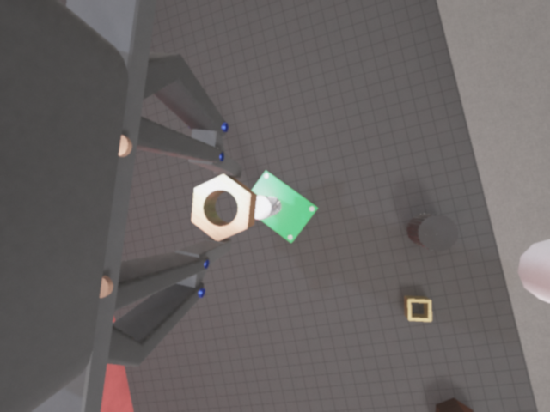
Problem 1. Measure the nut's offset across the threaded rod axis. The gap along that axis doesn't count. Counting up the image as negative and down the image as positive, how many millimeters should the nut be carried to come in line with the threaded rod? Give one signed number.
+2 mm
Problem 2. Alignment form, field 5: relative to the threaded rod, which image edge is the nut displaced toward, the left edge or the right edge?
Left edge
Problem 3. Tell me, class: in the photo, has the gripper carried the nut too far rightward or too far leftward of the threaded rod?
It has carried it too far leftward.
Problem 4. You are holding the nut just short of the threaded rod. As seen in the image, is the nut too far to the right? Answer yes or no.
No
